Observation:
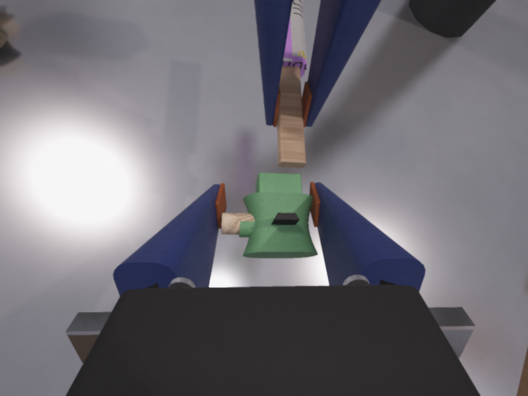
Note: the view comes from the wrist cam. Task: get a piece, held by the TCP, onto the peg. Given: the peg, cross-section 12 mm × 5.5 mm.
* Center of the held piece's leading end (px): (277, 178)
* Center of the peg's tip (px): (292, 164)
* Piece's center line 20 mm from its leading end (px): (279, 224)
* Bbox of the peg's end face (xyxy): [278, 161, 306, 168]
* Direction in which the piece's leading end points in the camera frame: [-0.02, -0.95, 0.33]
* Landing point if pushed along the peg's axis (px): (277, 162)
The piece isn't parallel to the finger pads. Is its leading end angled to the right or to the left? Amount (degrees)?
0°
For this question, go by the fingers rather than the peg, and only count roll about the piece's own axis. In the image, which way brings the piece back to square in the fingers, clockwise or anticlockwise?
anticlockwise
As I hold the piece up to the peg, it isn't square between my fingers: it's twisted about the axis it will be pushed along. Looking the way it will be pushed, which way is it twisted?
Clockwise
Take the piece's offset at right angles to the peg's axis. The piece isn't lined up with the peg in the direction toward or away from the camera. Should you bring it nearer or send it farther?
Farther
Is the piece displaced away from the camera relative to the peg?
No
